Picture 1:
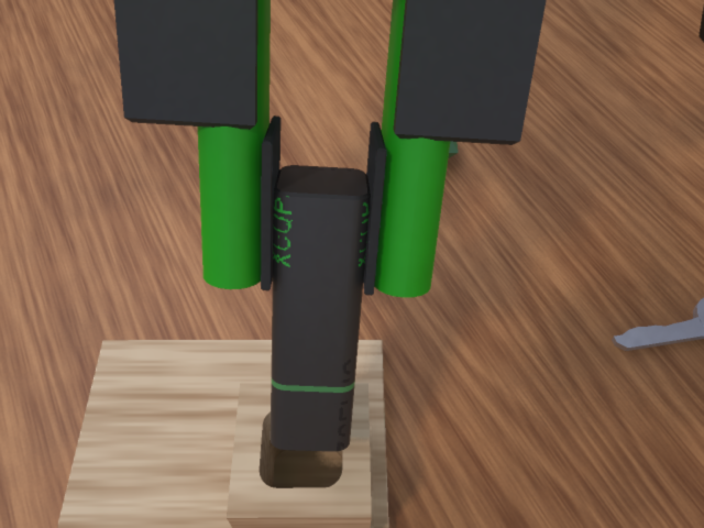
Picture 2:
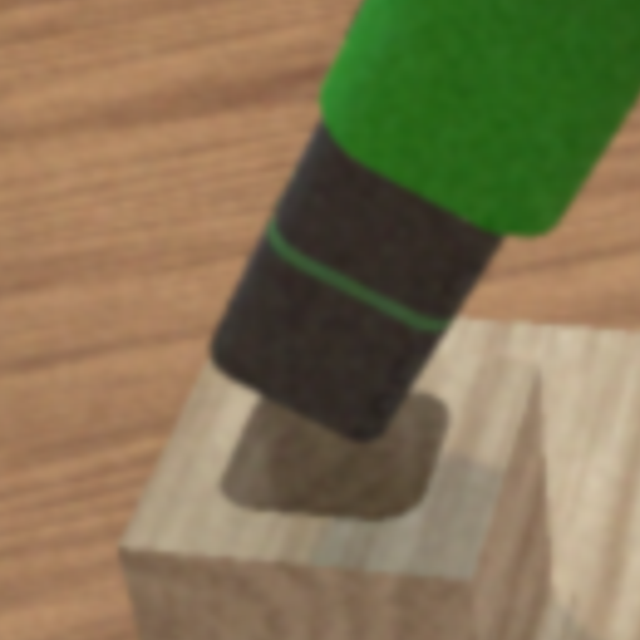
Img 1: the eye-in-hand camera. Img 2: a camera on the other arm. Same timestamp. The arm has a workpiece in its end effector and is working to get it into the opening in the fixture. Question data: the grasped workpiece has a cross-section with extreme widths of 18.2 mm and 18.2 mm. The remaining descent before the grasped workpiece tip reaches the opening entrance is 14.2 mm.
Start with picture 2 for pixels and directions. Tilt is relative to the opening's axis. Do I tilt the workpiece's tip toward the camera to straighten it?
Yes.
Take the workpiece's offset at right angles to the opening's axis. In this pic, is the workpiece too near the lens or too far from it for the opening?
Too near
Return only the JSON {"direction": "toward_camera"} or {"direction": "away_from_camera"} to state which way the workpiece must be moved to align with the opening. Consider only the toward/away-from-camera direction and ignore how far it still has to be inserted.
{"direction": "away_from_camera"}
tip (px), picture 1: [310, 425]
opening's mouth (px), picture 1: [301, 446]
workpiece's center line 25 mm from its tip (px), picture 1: [315, 335]
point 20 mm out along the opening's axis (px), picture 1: [296, 416]
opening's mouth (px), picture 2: [337, 449]
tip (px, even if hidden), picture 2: [313, 351]
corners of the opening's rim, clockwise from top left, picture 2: [265, 378], [461, 394], [415, 525], [207, 506]
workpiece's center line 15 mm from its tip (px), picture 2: [372, 245]
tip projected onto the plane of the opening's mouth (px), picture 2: [330, 467]
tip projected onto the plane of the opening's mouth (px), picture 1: [313, 446]
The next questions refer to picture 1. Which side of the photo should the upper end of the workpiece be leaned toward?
The left.
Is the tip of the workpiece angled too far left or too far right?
Too far left
